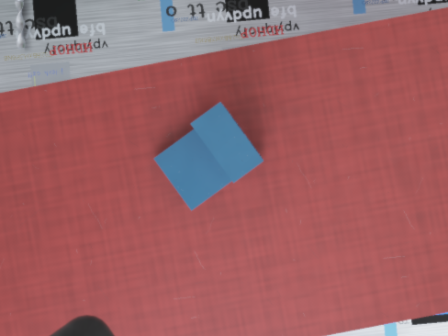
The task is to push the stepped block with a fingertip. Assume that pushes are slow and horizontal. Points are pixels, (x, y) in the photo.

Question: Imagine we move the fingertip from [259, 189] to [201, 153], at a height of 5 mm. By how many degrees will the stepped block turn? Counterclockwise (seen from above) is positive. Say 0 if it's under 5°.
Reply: -49
